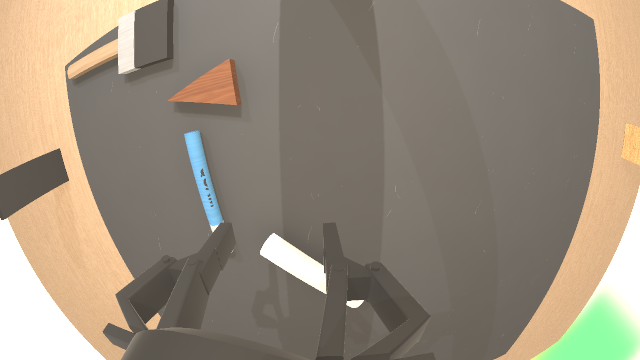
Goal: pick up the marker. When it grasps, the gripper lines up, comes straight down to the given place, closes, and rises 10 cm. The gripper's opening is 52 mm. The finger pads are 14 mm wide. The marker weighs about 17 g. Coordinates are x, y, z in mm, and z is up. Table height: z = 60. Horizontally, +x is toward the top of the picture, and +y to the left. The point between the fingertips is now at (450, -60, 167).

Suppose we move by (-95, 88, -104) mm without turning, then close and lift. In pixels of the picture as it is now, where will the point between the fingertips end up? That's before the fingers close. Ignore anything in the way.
(225, 249)

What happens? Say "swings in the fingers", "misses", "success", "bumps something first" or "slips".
success

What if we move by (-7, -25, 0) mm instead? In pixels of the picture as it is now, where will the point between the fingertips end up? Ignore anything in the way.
(320, 244)

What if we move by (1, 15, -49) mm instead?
(267, 196)

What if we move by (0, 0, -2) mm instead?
(277, 231)
